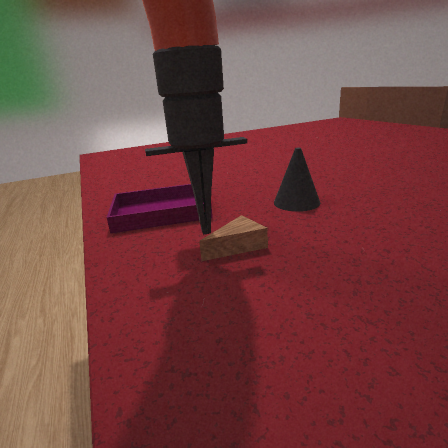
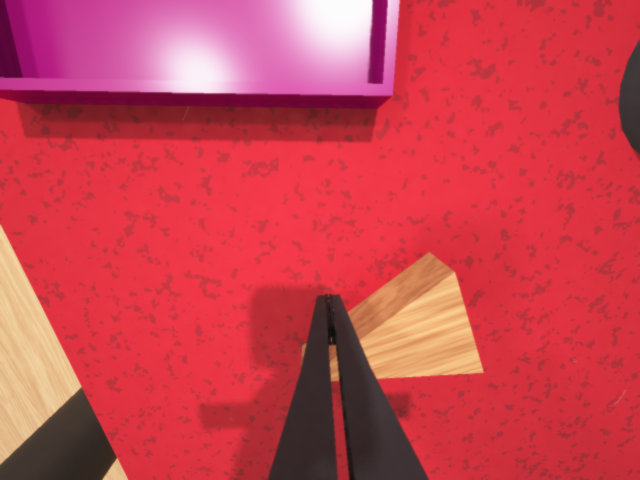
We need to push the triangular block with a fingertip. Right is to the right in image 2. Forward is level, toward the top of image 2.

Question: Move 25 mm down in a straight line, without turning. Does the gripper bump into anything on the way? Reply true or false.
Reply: true
